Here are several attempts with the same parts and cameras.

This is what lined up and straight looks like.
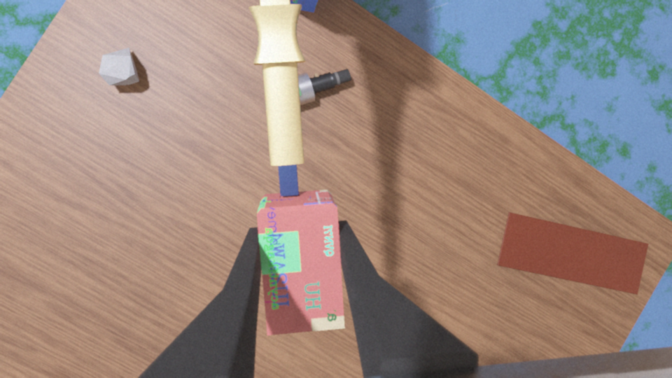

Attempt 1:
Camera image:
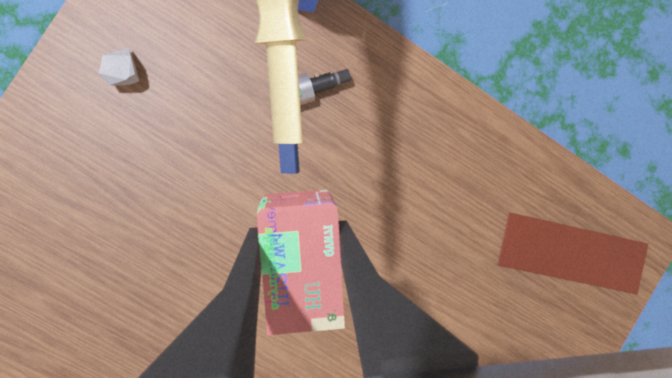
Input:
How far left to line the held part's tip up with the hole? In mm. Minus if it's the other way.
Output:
+0.7
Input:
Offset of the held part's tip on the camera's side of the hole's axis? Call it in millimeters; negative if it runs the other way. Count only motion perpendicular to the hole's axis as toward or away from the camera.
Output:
-3.4
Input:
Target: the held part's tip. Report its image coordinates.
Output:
[290, 173]
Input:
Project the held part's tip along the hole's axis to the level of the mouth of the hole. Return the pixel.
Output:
[291, 194]
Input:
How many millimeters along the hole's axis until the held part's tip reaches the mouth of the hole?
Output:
6.9 mm

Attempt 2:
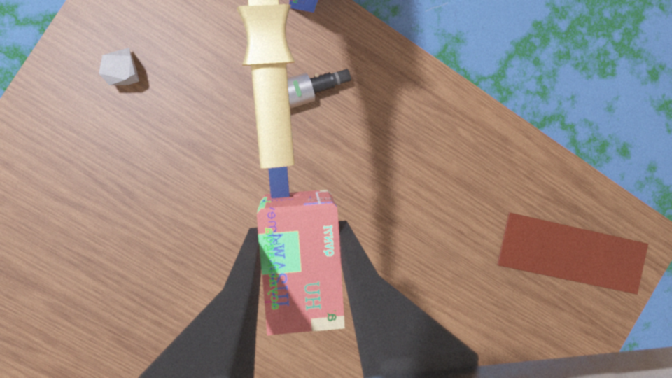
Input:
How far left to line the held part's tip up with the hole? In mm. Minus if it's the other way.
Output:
-3.0
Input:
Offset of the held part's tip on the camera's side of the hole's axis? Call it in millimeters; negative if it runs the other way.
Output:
+1.3
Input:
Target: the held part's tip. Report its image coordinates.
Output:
[280, 197]
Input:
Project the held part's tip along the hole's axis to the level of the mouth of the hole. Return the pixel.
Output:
[280, 197]
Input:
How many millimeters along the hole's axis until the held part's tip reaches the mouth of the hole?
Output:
0.2 mm
